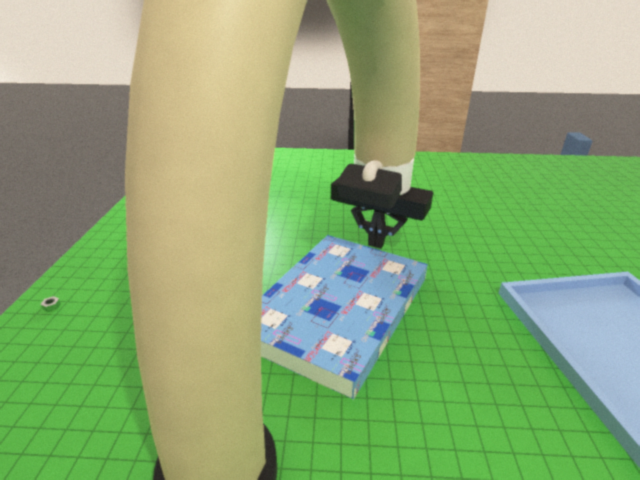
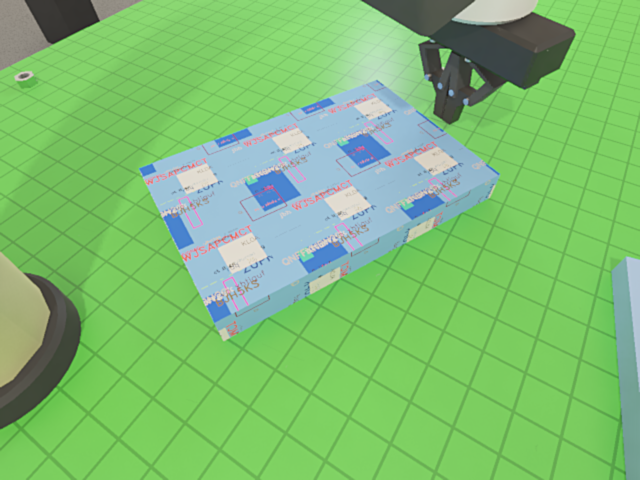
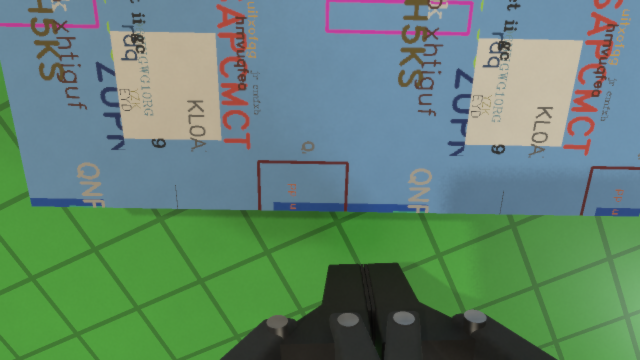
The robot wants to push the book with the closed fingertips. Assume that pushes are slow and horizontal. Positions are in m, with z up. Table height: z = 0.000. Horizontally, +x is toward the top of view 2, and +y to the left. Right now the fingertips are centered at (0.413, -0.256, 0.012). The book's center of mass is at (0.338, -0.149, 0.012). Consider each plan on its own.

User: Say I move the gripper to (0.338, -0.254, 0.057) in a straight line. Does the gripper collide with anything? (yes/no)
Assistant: no

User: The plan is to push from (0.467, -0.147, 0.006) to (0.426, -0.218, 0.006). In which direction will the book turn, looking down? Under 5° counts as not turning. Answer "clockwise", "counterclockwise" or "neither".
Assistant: clockwise

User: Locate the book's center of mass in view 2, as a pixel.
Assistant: (316, 183)

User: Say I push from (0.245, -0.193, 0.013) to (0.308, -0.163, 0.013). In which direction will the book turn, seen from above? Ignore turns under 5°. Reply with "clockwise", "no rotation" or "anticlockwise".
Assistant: no rotation

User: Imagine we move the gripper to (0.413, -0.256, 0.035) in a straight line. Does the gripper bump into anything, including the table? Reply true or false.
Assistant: false

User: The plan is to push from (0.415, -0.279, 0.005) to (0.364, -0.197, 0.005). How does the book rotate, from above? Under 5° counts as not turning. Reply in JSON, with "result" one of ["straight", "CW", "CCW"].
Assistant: {"result": "straight"}

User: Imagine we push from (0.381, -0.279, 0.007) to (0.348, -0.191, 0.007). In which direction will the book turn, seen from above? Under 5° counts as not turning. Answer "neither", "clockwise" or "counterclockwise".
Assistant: neither

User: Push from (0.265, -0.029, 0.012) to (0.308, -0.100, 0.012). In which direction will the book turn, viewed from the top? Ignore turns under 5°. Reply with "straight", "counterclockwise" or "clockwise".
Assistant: straight

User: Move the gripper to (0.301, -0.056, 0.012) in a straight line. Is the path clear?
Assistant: No

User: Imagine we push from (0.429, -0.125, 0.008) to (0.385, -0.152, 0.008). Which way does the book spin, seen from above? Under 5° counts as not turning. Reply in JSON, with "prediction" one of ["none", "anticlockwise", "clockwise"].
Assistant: {"prediction": "clockwise"}

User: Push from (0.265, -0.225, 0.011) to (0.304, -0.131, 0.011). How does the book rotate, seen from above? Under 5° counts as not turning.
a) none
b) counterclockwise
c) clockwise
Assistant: c

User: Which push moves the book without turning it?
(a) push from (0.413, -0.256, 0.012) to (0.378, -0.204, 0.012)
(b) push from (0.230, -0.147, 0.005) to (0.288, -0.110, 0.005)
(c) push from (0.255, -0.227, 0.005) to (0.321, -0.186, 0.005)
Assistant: (a)
